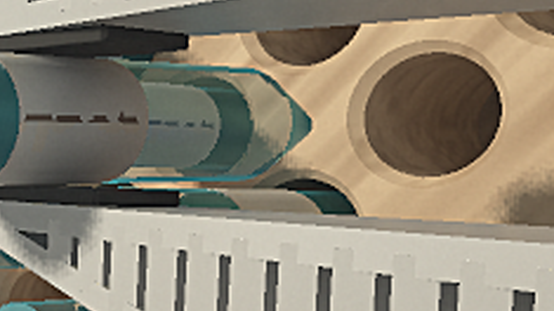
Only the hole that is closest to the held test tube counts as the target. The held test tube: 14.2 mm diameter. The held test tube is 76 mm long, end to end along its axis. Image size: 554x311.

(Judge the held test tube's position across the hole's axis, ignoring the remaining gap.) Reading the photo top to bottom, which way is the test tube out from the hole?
Toward the bottom
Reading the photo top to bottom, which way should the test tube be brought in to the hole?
Toward the top
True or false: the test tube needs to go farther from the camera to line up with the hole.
True
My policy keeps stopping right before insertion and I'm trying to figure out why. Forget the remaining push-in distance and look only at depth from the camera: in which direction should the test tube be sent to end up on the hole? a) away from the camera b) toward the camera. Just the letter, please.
a
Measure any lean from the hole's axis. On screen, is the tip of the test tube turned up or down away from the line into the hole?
up
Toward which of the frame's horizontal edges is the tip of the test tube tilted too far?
Toward the top edge
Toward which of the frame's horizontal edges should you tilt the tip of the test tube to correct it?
Toward the bottom edge
